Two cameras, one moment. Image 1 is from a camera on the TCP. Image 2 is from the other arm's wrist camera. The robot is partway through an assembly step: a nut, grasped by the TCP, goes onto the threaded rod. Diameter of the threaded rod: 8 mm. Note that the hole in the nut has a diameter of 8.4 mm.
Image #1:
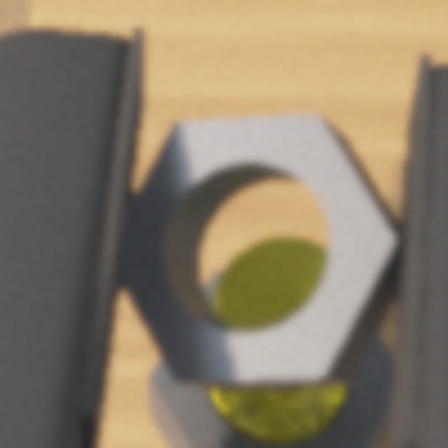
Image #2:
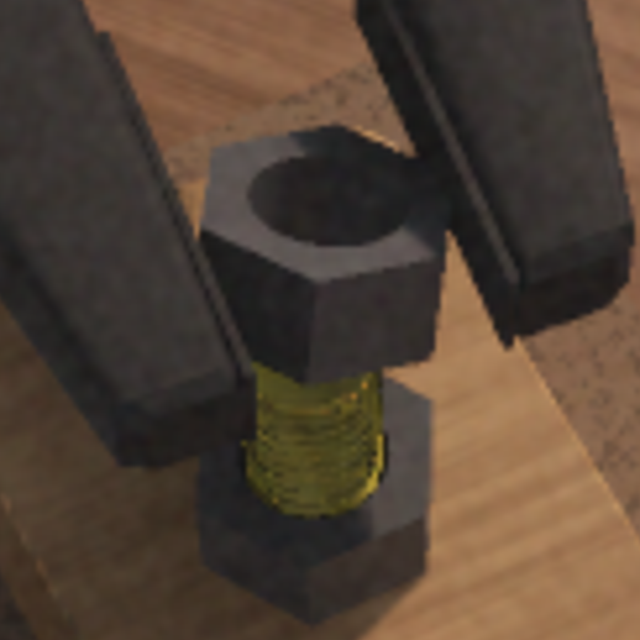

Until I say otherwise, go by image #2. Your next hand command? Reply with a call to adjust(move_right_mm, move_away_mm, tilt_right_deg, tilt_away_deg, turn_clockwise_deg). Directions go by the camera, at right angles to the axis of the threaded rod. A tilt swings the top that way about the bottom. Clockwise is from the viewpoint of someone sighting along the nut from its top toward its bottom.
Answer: adjust(-0.7, 0.1, -9, -23, 0)
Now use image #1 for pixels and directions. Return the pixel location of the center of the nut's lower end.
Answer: [280, 261]
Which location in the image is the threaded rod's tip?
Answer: [287, 299]
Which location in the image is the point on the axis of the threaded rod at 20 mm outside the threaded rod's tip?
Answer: [308, 126]
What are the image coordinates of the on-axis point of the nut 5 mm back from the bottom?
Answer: [255, 251]
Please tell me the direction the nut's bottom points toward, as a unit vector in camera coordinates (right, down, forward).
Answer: [0.21, 0.22, 0.95]
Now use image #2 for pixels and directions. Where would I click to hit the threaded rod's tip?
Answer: [306, 348]
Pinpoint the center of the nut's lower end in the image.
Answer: [316, 309]
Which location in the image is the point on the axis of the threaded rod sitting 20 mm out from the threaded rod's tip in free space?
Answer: [290, 135]
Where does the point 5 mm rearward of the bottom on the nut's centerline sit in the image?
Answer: [325, 229]
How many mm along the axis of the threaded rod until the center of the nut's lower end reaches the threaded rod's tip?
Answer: 4.0 mm
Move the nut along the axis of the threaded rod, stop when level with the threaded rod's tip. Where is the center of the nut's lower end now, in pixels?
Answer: [319, 349]
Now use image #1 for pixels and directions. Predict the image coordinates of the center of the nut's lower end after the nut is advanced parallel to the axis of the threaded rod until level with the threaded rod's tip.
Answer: [276, 292]
